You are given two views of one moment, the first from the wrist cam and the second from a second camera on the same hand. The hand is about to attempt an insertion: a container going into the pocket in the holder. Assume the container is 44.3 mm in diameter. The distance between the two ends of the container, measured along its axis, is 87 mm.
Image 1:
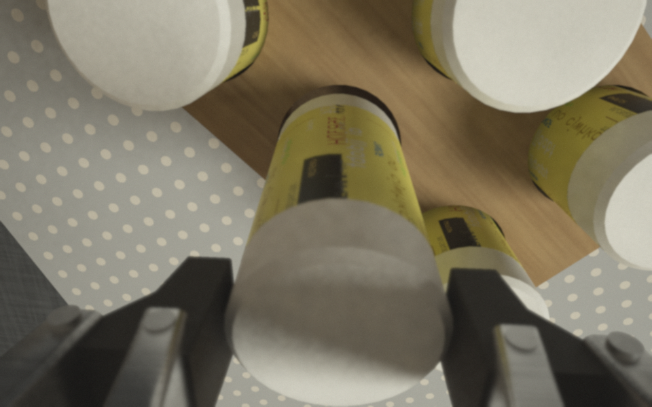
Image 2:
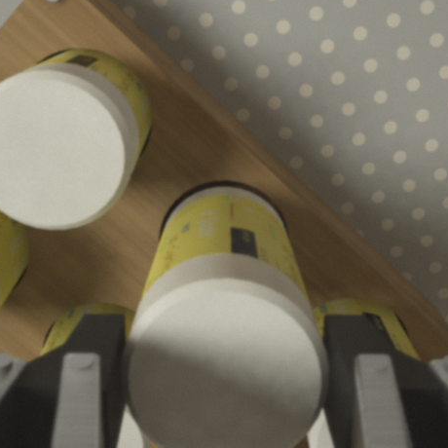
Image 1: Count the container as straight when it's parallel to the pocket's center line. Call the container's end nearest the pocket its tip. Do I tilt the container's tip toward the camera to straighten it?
No.
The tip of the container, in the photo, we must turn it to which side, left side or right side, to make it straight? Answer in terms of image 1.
right
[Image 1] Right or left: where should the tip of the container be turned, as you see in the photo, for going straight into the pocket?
right
